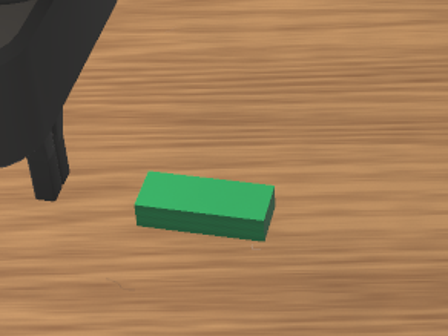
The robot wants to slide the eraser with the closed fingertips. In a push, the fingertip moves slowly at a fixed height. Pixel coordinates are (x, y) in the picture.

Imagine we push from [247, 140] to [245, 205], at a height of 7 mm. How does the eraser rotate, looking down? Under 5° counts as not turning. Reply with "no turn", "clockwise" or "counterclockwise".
clockwise

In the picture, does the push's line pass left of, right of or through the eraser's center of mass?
Right of it

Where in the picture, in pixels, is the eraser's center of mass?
[205, 205]

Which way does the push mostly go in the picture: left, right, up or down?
down
